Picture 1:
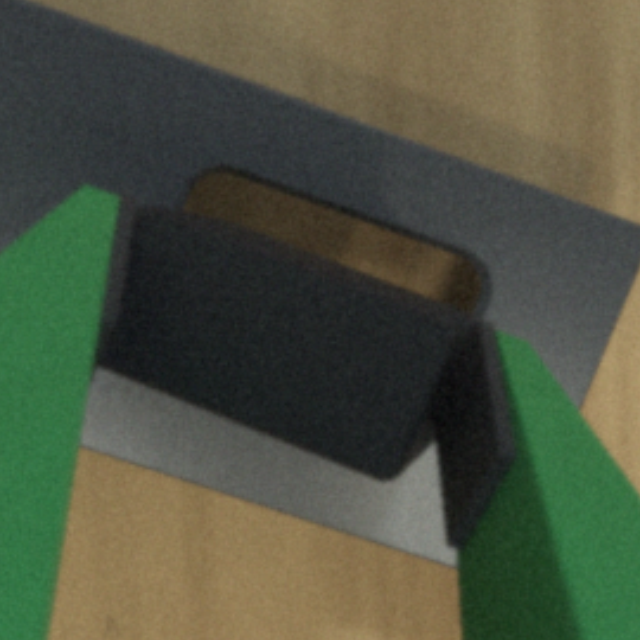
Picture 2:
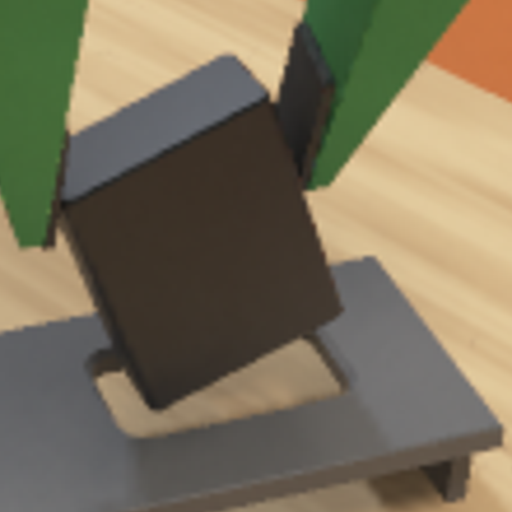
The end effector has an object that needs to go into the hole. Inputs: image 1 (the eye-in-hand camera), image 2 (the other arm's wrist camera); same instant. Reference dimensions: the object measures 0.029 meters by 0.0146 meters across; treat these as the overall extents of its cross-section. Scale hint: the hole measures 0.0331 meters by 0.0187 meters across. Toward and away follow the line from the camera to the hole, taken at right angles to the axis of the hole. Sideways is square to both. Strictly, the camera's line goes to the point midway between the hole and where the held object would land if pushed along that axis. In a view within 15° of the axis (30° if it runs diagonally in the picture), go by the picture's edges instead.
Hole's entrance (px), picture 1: (317, 300)
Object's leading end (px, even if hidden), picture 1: (324, 333)
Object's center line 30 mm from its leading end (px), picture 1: (274, 340)
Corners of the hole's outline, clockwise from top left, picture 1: (201, 165), (493, 269), (429, 429), (139, 331)
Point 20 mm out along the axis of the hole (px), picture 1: (345, 347)
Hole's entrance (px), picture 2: (220, 371)
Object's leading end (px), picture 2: (231, 340)
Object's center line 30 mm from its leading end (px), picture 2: (159, 156)
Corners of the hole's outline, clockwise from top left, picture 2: (84, 356), (305, 310), (358, 387), (129, 437)
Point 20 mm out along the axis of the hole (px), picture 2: (227, 247)
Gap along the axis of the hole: 6.5 mm
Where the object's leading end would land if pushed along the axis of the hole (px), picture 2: (228, 379)
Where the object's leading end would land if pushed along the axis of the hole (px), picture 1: (316, 318)
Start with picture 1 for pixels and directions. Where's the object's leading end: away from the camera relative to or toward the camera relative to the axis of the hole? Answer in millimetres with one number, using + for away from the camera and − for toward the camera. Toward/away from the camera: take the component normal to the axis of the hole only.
1.6
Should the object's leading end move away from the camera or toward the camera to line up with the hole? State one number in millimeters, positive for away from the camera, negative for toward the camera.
-1.6
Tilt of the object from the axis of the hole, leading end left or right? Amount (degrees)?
Right, 8 degrees
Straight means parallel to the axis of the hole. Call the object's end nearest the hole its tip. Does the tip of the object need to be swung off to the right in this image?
No.
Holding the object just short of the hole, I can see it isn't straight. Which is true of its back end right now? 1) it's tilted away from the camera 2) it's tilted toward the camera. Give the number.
2
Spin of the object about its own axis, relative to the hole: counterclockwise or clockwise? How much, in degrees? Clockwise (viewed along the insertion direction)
0 degrees
